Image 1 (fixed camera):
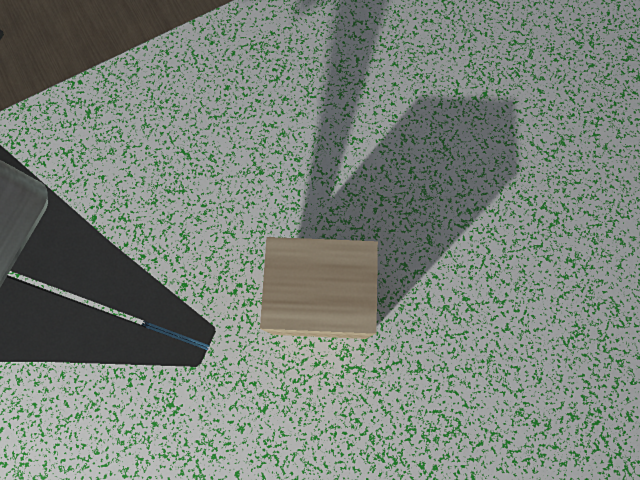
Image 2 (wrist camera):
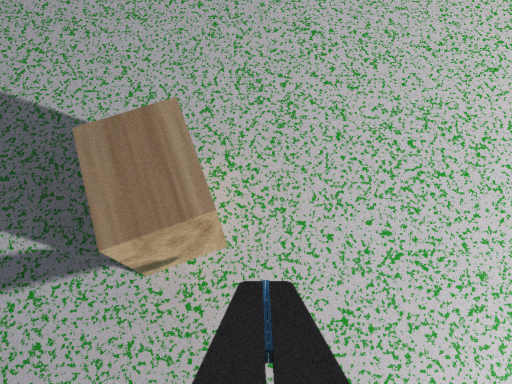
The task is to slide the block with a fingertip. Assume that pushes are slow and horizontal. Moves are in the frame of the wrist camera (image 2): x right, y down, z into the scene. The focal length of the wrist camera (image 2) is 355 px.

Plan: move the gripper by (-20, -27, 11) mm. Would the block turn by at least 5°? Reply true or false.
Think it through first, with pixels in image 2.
The push goes from (265, 285) to (202, 193).
In image 2, it goes mostly up.
The center of mass is at (160, 194). Projected to the push's height, it's at (156, 189).
The push's line passes right of the center of mass.
Pushing up, right of the center of mass, turns it counterclockwise.
Answer: true
